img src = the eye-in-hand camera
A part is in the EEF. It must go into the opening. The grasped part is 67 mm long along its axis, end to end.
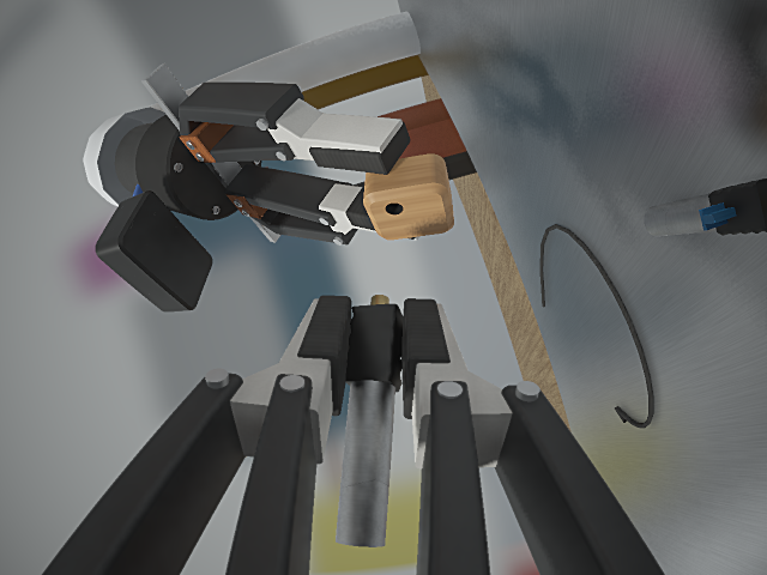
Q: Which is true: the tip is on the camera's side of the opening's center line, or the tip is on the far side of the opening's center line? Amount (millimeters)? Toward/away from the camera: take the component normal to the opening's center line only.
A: far side, 8.0 mm
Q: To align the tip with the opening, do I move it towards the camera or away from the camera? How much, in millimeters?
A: towards, 8.0 mm
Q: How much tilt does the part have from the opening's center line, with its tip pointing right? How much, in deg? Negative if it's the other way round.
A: 2.0
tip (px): (380, 298)
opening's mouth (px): (394, 208)
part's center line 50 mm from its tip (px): (365, 475)
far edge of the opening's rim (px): (394, 214)
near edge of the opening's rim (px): (394, 202)
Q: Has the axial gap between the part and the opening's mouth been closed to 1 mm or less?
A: no
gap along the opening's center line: 28.0 mm
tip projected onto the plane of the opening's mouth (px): (383, 224)
